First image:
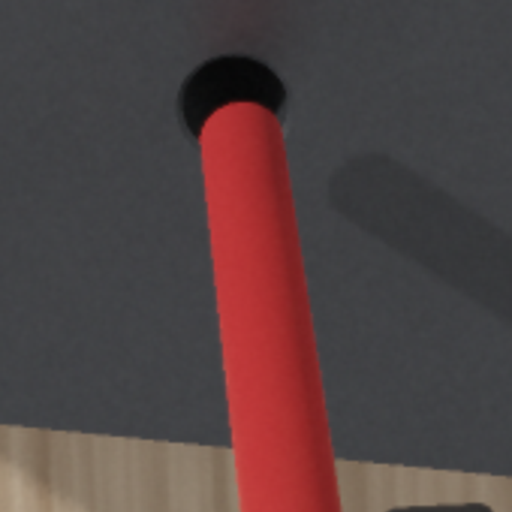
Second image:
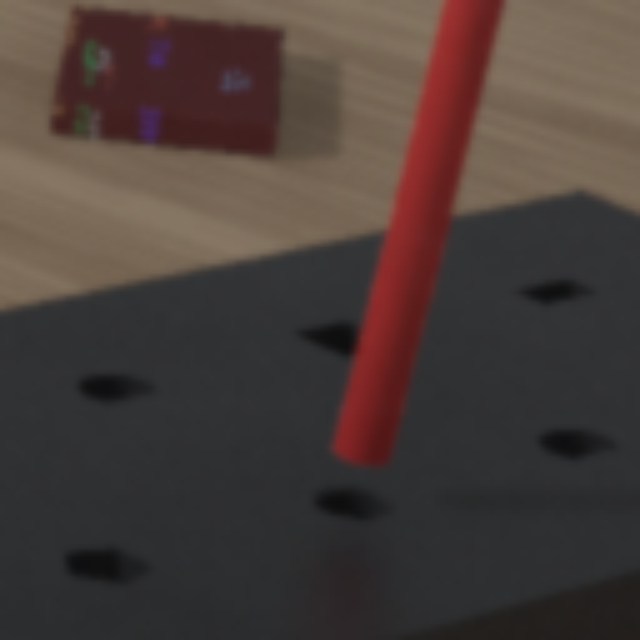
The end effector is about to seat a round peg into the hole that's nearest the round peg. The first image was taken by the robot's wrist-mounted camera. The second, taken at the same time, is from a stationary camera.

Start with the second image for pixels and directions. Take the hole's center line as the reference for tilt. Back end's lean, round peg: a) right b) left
a
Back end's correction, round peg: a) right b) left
b
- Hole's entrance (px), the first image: [235, 108]
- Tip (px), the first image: [241, 138]
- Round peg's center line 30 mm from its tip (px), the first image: [279, 421]
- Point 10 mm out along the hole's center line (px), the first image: [235, 174]
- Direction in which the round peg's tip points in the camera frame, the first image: [-0.07, -0.34, 0.94]
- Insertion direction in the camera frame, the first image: [-0.01, -0.25, 0.97]
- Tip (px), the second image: [361, 453]
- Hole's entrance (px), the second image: [353, 502]
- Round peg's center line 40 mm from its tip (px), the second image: [463, 47]
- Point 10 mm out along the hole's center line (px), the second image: [365, 401]
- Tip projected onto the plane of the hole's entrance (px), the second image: [356, 501]
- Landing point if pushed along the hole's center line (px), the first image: [241, 107]
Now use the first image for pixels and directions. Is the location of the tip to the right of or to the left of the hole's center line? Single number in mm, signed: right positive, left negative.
0
